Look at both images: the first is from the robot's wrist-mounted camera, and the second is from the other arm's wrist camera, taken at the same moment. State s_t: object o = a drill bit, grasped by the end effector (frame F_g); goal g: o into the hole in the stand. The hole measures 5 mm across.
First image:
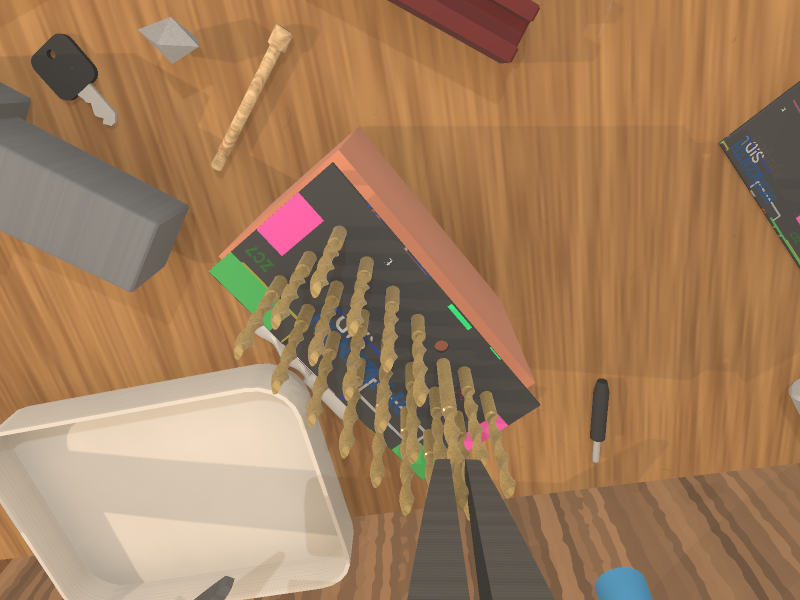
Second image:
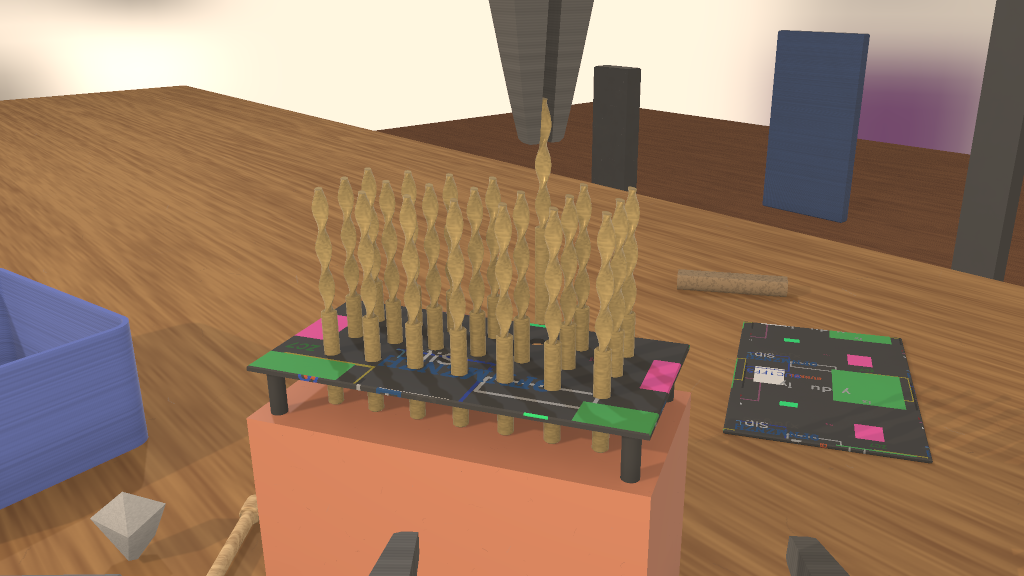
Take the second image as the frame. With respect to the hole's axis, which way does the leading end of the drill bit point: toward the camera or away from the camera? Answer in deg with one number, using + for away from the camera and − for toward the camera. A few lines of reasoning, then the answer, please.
Leading end at [542, 322]
50 mm back along its center line: [543, 154]
If it were straight, that would be at [543, 154]
The difference has a component of 0.0 px toward the camera
At about 0.71 px/mm, that's 0.0 / 0.71 = 0.0 mm
Its back end leans asin(0.0 / 50) = 0° that way
=> 0
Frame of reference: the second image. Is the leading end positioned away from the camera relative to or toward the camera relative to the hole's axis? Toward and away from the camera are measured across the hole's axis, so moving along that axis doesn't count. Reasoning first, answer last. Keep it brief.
The second image: leading end at [542, 322], hole at [537, 341]
The first image: leading end at [443, 363], hole at [441, 346]
Let g be the gap along the axis, d the offset away from the second image's camera, and s the offset to the right in the second image
s ≈ 1.5 mm
In the second image it looks 5.6 mm out along the axis: 0.92 g + 0.4 d = 5.6
In the first image it looks 5.6 mm out along the axis: 0.48 g - 0.67 d + 0.57 s = 5.6
Solving: g = 7.0 mm, d = -2.1 mm
=> toward
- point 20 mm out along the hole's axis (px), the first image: [445, 376]
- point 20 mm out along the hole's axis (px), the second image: [537, 278]
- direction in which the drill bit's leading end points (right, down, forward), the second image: [0.01, 0.94, 0.33]
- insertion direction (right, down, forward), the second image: [0.01, 0.94, 0.33]
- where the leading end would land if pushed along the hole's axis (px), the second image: [542, 344]
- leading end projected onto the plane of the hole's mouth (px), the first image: [441, 353]
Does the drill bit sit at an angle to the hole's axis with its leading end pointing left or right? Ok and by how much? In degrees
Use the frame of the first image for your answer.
0°
